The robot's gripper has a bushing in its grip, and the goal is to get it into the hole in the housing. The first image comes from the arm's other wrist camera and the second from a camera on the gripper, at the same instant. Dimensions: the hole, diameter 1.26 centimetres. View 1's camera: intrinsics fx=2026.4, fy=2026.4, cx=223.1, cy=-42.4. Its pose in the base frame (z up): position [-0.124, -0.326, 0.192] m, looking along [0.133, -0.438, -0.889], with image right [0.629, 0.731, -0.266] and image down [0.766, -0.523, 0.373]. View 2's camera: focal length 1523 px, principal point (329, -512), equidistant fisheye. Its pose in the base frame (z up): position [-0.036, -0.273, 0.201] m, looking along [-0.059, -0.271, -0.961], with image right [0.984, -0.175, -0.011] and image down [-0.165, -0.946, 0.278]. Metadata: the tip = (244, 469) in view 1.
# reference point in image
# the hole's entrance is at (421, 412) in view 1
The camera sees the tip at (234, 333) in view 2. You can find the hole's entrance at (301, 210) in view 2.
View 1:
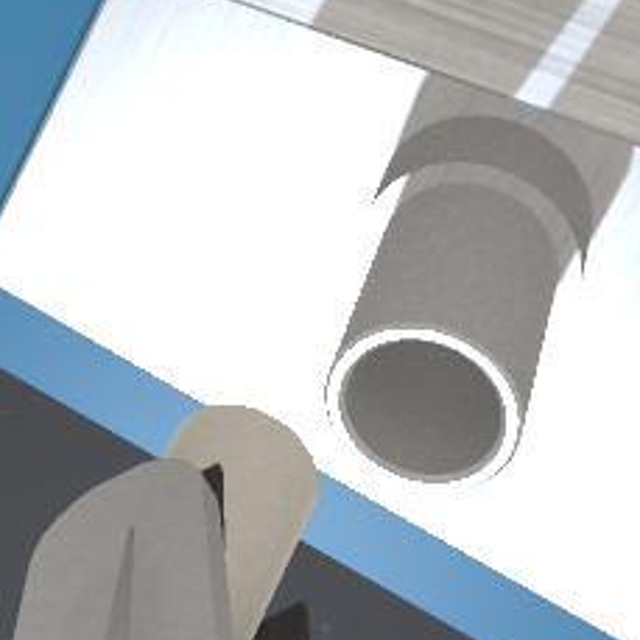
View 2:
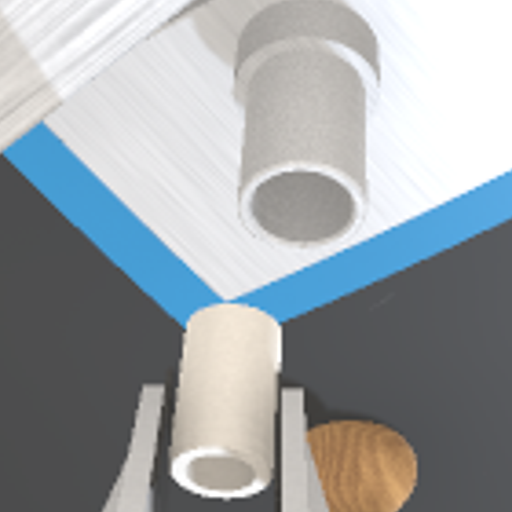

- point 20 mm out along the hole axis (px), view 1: (371, 574)
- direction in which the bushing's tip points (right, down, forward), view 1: [0.32, -0.38, 0.87]
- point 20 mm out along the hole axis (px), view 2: (297, 325)
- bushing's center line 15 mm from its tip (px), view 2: (224, 431)
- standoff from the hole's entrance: 14.3 mm
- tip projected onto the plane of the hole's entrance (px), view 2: (240, 252)
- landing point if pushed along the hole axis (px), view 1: (290, 362)
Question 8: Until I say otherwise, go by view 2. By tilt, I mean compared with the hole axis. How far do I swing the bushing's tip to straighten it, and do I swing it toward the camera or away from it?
4°, away from the camera
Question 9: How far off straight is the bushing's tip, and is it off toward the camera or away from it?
4°, toward the camera
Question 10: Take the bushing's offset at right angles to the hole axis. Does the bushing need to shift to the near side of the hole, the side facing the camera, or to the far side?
near
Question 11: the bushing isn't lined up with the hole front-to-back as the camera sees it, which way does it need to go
forward, toward the camera
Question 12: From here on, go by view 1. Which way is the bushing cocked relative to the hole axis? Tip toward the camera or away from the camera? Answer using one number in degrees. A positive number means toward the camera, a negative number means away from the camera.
2
